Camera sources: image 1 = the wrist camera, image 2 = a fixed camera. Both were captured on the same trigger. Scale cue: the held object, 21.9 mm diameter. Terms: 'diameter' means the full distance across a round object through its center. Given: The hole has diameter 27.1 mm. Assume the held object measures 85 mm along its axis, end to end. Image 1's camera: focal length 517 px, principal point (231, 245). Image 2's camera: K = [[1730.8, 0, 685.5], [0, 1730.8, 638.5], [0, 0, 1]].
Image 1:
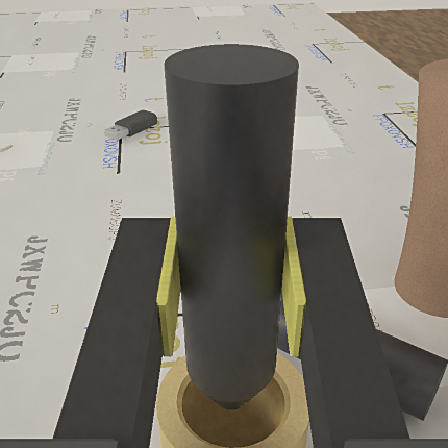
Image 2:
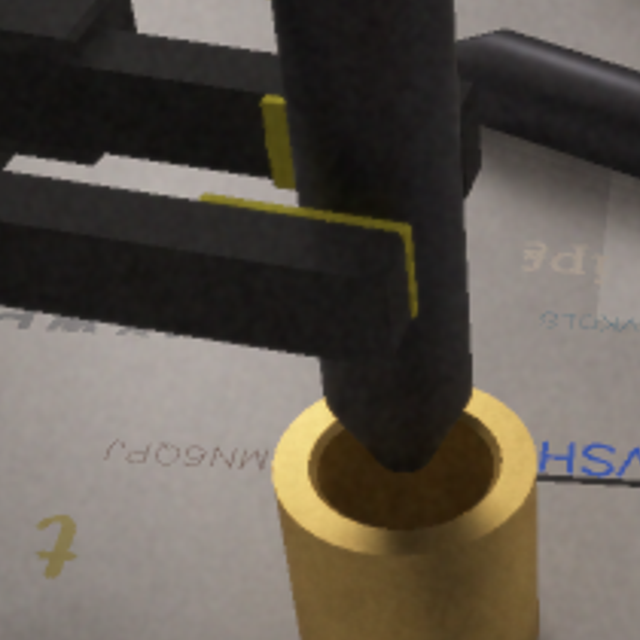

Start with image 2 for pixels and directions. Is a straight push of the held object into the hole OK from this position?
Yes. It's lined up and straight, so slide it straight in.
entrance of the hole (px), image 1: (233, 398)
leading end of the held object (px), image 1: (231, 396)
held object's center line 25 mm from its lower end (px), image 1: (231, 327)
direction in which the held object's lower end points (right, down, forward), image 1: [0.00, 0.81, 0.59]
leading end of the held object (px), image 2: (404, 454)
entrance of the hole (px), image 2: (405, 462)
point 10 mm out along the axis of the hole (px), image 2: (401, 412)
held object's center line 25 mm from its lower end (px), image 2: (392, 324)
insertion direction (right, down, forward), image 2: [-0.05, 0.66, 0.75]
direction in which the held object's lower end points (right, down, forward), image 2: [-0.05, 0.66, 0.75]
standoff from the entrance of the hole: 0.001 m
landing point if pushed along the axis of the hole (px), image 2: (405, 459)
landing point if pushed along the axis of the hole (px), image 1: (231, 399)
